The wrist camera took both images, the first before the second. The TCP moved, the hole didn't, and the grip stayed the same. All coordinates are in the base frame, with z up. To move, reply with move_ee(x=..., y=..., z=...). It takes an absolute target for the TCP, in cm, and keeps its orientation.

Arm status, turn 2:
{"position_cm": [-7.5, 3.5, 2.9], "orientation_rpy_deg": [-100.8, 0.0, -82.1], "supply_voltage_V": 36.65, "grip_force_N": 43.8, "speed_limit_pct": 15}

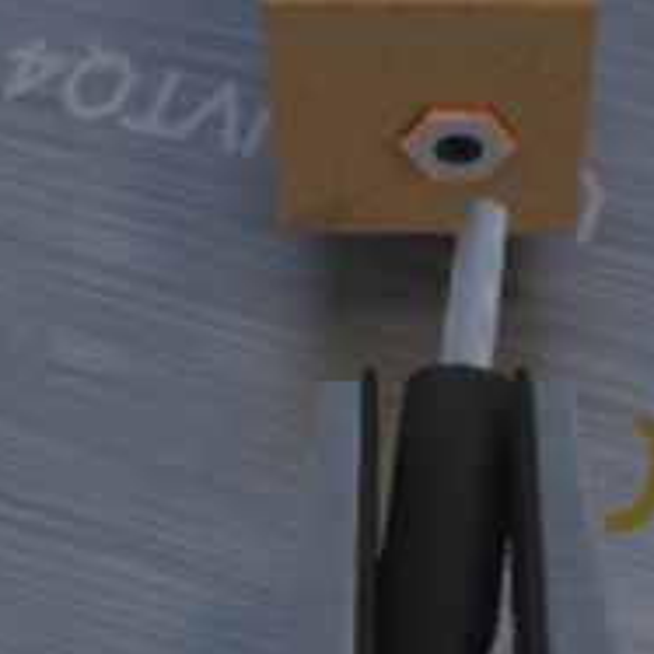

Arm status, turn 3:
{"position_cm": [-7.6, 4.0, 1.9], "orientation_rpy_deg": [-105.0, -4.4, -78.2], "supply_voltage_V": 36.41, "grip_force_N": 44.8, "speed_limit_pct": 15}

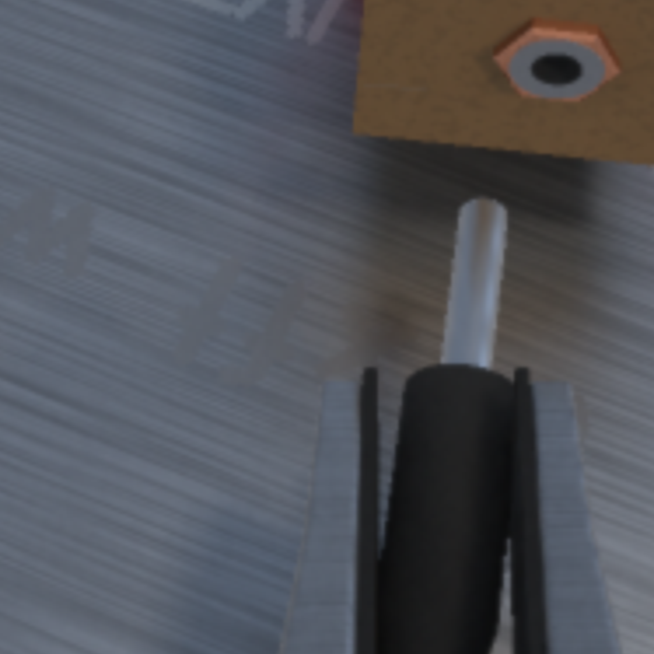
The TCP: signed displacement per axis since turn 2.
[-0.1, 0.5, -1.0]
